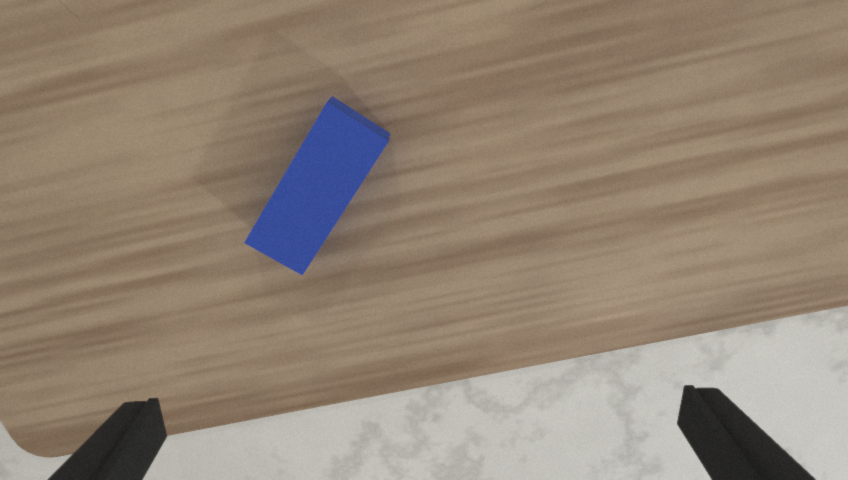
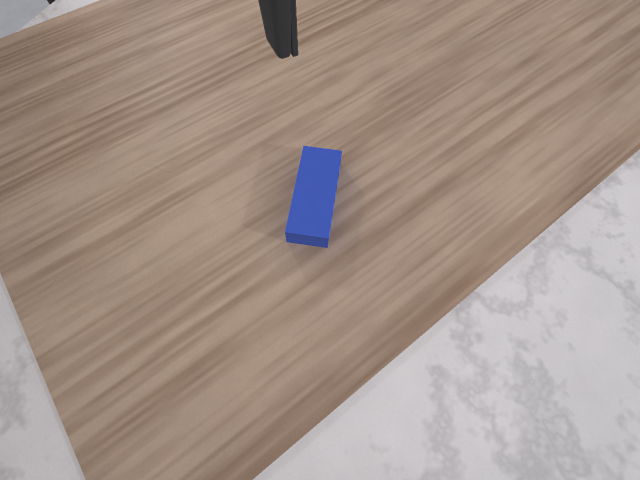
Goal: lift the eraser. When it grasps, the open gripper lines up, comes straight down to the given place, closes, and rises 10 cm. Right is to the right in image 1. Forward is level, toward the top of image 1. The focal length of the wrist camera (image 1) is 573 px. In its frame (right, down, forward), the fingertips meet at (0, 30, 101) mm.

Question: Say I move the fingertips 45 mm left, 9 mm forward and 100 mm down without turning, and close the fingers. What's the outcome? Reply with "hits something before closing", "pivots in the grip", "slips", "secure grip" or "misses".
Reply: secure grip

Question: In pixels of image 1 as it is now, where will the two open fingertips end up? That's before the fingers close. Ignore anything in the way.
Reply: (144, 194) and (420, 188)

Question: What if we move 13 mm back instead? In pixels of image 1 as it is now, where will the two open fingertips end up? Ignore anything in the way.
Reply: (176, 475) and (667, 462)

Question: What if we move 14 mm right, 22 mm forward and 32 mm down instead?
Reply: (274, 233) and (699, 224)

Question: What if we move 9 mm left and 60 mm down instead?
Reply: (217, 270) and (551, 263)

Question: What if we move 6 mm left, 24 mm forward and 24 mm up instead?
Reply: (1, 386) and (744, 368)
